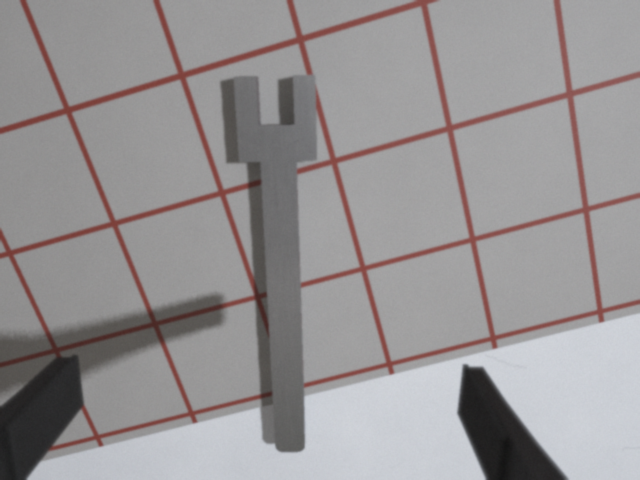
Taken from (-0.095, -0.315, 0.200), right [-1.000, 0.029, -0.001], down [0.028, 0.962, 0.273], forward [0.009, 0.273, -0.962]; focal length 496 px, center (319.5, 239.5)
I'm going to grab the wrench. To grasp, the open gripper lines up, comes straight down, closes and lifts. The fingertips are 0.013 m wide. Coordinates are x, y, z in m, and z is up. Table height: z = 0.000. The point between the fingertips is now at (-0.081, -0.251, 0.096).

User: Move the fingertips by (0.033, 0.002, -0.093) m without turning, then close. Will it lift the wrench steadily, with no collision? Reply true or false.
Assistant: true
